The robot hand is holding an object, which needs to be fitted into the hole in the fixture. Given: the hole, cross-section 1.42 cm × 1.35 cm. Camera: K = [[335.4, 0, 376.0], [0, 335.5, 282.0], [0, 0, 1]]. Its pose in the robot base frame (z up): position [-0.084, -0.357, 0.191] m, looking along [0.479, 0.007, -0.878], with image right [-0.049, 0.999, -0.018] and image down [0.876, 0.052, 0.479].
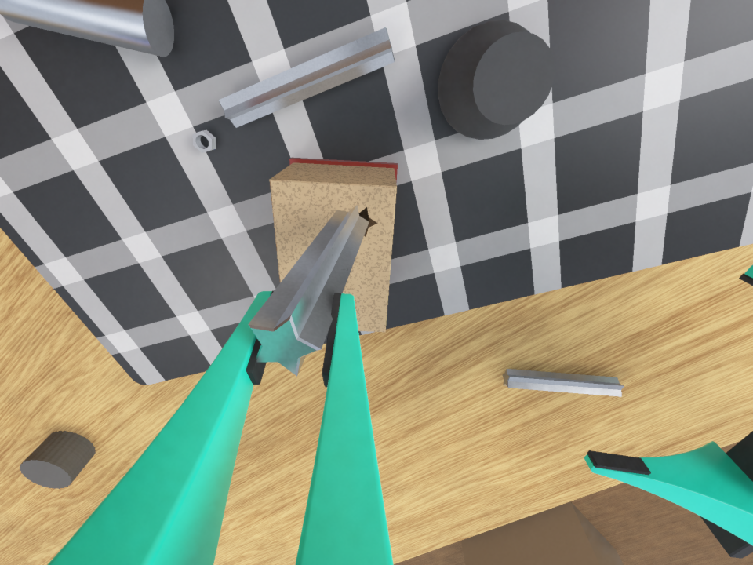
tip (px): [351, 220]
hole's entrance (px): [361, 222]
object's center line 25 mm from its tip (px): [340, 240]
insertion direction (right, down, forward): [0.02, -0.48, 0.88]
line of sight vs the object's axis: 18°
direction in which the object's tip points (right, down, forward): [0.08, -0.44, 0.90]
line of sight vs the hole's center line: 19°
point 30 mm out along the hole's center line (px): [356, 248]
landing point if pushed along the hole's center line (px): [353, 212]
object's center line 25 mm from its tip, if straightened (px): [345, 244]

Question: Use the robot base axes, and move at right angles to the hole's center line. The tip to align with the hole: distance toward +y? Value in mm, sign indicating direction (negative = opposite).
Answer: 3.3

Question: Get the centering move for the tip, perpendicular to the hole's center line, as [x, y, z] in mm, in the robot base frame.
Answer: [4.4, 3.3, 0.0]

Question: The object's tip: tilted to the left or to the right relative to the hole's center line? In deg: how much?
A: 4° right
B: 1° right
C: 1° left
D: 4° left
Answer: A

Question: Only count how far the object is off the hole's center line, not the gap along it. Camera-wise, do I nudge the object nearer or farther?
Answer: farther

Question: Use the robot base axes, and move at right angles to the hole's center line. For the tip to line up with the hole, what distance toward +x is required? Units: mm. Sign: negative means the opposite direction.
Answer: 4.4

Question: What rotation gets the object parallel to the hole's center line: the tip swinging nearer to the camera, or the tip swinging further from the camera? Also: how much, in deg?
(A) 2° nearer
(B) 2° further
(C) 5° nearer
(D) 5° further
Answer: A

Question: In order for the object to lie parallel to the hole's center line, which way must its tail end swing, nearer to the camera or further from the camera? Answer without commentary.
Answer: further

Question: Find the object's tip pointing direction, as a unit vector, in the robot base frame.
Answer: [0.04, 0.07, -1.00]
